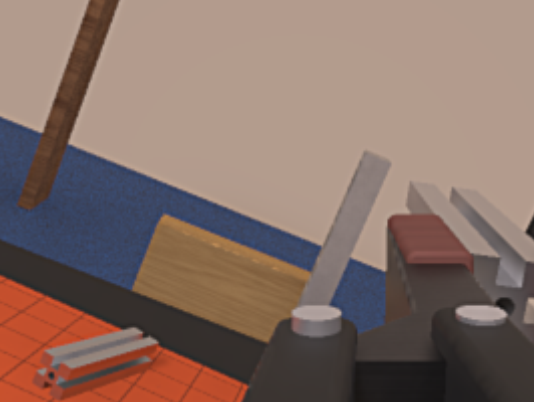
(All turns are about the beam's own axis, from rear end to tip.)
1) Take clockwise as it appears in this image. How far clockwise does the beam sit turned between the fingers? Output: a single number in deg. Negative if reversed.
8
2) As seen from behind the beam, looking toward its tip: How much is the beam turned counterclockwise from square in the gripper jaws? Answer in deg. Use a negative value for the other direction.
-8
